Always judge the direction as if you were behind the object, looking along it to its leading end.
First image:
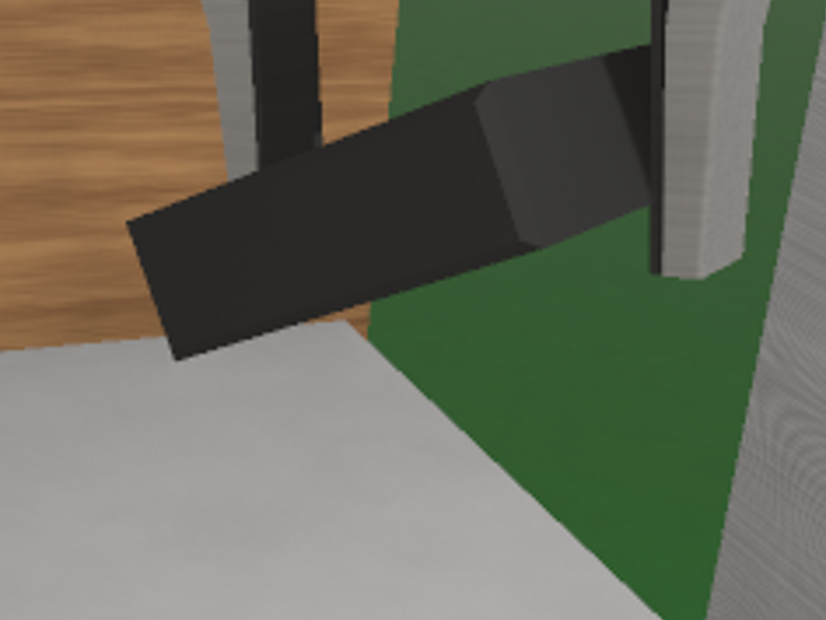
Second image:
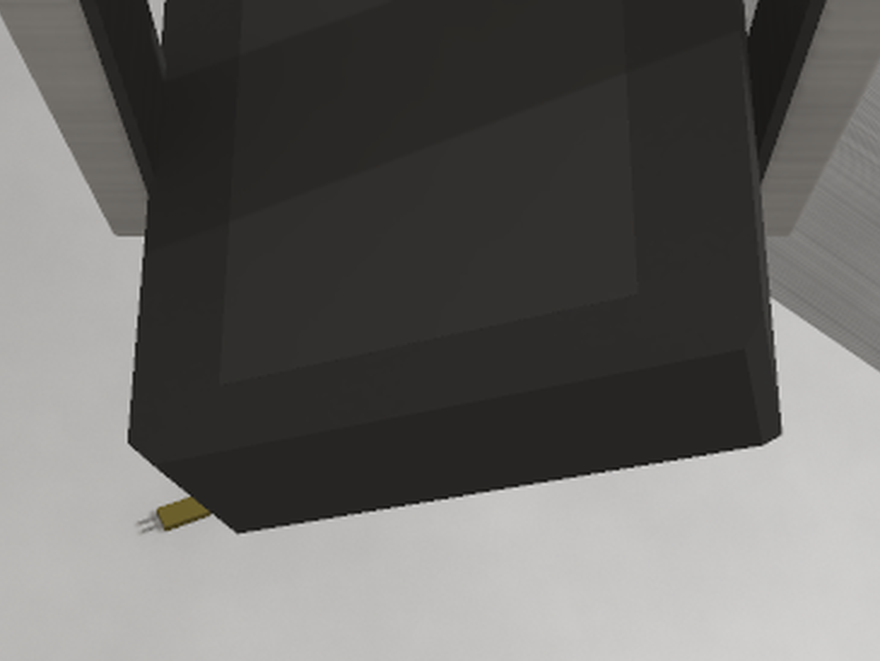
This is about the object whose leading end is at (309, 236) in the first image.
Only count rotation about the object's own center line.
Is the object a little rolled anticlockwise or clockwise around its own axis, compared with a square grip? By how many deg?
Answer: clockwise, 20°
